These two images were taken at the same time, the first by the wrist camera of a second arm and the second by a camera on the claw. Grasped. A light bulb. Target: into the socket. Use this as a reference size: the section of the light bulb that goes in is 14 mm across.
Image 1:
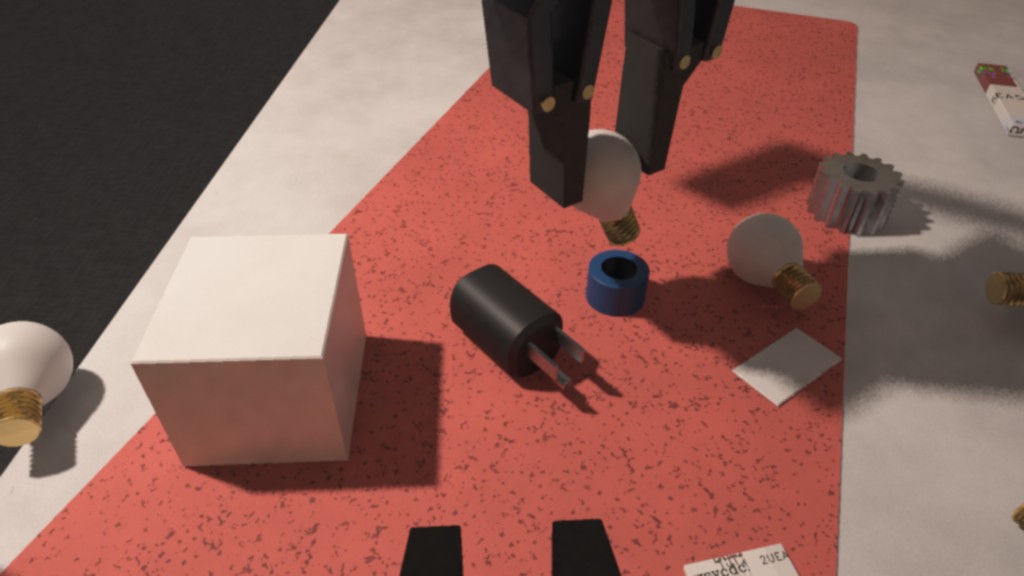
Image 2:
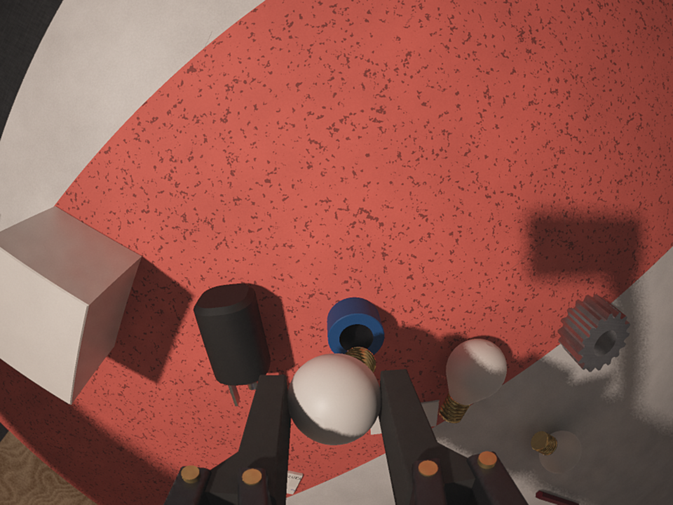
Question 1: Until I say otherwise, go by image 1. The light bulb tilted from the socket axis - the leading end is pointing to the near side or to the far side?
Far side
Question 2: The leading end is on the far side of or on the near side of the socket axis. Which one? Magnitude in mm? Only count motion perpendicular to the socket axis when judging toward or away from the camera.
Near side, 0.2 mm
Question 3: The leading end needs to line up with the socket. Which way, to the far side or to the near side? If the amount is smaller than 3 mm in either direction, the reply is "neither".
neither
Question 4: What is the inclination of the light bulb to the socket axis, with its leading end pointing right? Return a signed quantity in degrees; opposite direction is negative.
23
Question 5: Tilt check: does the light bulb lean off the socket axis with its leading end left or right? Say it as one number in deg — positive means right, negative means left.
23
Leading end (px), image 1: (624, 234)
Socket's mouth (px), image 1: (619, 267)
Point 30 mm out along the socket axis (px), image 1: (627, 208)
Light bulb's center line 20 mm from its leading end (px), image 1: (608, 197)
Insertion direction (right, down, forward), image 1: [-0.01, 0.75, 0.67]
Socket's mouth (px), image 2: (356, 338)
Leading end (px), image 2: (360, 361)
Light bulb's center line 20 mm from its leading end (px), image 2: (345, 383)
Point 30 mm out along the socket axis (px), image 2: (363, 381)
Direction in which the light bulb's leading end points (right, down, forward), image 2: [0.32, -0.14, 0.94]
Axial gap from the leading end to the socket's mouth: 17.2 mm
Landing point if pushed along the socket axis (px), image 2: (356, 339)
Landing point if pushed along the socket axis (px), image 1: (619, 268)
